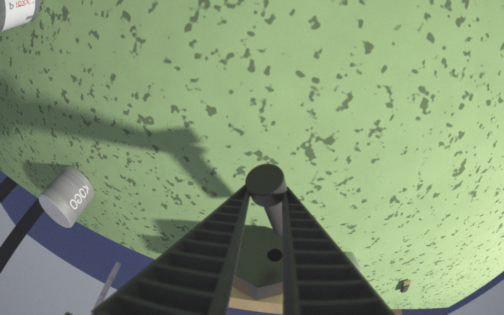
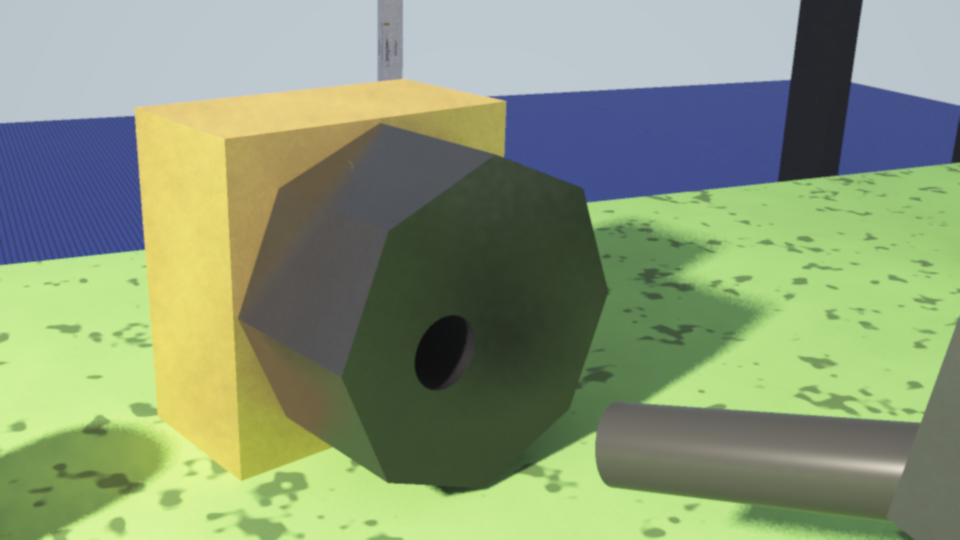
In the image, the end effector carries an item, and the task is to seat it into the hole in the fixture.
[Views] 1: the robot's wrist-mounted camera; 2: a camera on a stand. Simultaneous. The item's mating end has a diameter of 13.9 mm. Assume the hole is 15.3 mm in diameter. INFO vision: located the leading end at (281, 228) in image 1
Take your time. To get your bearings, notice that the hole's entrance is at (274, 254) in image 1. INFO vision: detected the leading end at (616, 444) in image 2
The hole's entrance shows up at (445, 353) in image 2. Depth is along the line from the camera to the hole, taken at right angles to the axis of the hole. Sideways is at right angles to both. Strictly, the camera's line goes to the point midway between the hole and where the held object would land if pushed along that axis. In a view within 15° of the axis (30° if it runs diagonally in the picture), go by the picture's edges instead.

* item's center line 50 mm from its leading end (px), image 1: (270, 197)
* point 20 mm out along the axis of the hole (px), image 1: (276, 244)
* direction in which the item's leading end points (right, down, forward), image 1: [0.24, 0.65, 0.72]
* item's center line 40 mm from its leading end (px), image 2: (869, 468)
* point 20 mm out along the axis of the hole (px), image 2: (517, 388)
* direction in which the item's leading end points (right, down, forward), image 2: [-0.81, 0.01, 0.59]
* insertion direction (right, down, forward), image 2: [-0.67, -0.26, 0.69]
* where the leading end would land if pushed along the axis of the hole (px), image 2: (438, 356)
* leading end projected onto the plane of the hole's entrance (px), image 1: (276, 254)
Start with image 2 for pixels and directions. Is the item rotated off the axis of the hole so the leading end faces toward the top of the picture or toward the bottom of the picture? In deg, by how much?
down, 18°
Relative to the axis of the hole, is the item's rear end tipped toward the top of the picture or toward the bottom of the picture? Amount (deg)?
up, 18°
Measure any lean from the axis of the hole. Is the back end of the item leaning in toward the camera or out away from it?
away
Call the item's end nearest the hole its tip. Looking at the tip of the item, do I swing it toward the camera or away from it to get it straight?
Away
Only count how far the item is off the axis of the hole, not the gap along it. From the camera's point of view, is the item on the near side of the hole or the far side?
The near side.
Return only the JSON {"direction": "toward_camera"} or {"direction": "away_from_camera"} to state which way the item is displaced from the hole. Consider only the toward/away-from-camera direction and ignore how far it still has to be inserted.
{"direction": "toward_camera"}
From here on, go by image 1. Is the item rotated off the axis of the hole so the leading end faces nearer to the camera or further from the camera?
further
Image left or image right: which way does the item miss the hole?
Image right
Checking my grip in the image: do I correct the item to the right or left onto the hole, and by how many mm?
Left, 1.7 mm
